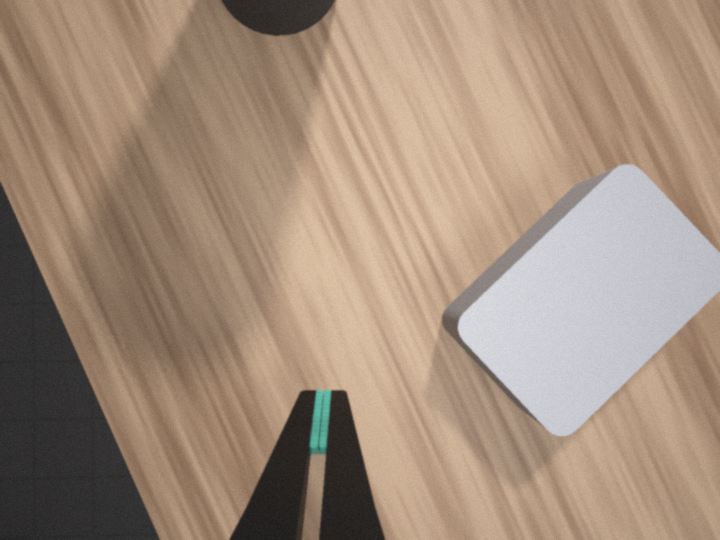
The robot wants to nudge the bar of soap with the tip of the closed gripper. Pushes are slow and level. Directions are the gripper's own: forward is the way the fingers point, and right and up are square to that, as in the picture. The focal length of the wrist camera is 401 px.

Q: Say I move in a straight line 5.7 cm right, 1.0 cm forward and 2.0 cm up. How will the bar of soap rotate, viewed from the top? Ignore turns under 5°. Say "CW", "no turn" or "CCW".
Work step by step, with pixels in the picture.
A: The push goes from [324, 393] to [489, 329].
In the picture, it goes mostly right.
The center of mass is at [574, 297].
The push's line passes through the center of mass.
Pushing right, through the center of mass, slides it with almost no turn.
Answer: no turn

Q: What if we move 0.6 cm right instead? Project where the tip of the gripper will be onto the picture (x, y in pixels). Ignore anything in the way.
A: [340, 393]
